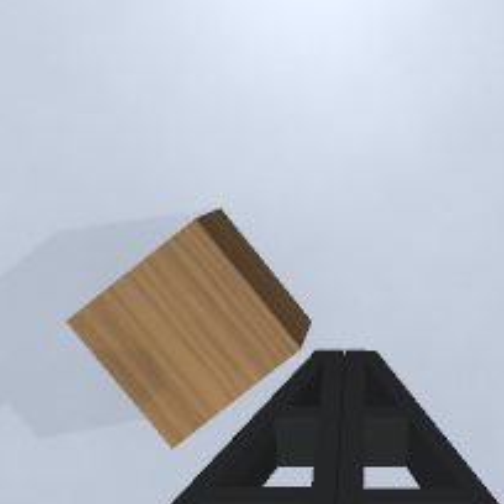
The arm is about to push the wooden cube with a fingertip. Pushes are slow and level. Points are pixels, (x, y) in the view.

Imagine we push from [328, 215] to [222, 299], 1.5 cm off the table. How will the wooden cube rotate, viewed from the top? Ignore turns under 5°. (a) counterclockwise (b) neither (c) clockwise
b
